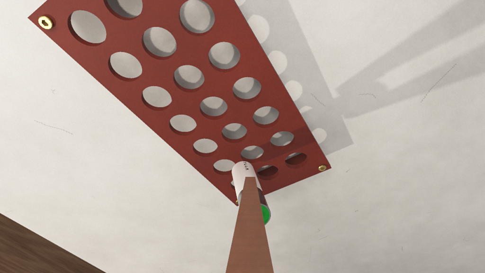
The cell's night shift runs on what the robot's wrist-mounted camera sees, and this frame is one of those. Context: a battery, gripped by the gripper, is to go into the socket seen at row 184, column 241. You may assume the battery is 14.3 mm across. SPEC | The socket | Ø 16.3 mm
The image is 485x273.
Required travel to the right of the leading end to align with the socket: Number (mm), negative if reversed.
-1.4

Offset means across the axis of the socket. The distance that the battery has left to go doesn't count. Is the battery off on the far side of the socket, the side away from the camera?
No

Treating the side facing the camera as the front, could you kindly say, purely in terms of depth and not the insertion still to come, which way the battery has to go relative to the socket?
Toward the back

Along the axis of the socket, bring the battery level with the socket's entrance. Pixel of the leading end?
[241, 158]

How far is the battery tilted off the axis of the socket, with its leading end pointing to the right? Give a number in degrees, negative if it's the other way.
-6

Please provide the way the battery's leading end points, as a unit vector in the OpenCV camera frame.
[-0.14, -0.32, 0.94]

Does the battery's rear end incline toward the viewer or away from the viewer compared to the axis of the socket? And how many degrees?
22° toward

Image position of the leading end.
[242, 171]

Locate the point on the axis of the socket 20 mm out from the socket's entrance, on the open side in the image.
[242, 207]

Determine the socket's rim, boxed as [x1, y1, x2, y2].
[230, 177, 252, 191]

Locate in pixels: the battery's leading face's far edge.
[243, 180]

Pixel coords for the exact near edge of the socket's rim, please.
[241, 177]
